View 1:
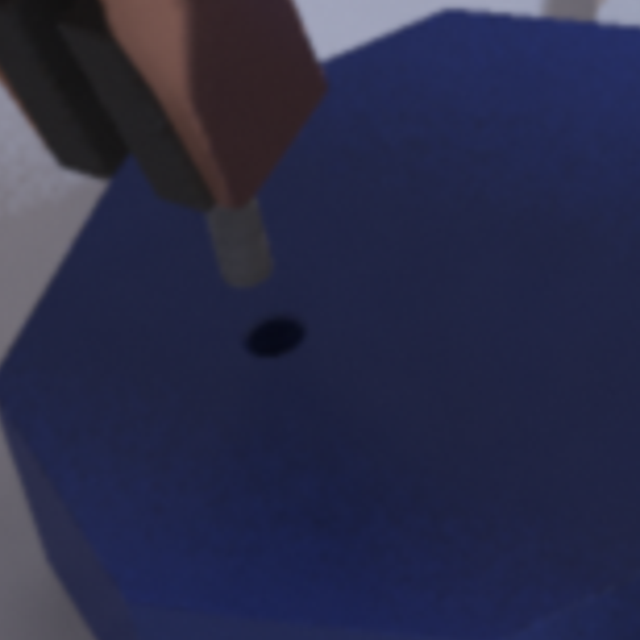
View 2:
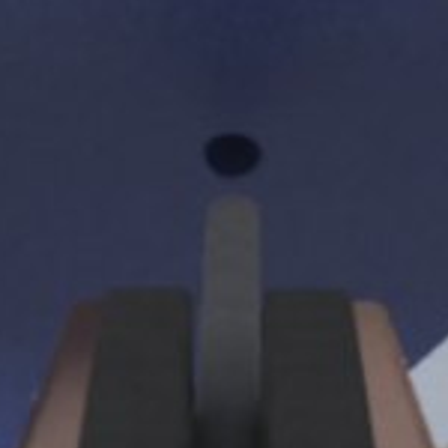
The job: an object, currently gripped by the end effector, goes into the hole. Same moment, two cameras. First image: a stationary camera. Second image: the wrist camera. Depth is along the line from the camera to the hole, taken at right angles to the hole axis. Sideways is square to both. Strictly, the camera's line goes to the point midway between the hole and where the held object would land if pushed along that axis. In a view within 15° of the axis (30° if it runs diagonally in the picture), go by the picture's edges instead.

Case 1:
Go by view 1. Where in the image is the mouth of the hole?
x=274, y=334
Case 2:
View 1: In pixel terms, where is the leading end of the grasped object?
x=247, y=269
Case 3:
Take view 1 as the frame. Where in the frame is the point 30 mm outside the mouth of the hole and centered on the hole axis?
x=215, y=122
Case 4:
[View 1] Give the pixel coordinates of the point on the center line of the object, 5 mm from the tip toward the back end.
x=238, y=234
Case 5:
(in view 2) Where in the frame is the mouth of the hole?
x=232, y=158
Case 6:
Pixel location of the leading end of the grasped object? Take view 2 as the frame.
x=234, y=215
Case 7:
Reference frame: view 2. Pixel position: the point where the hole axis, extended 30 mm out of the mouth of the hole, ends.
x=229, y=377
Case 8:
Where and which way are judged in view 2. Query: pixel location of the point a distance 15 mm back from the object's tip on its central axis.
x=230, y=329
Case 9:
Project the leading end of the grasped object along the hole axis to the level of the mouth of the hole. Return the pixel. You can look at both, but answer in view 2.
x=234, y=151
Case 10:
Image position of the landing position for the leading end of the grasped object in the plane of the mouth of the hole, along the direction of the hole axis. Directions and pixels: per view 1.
x=266, y=339
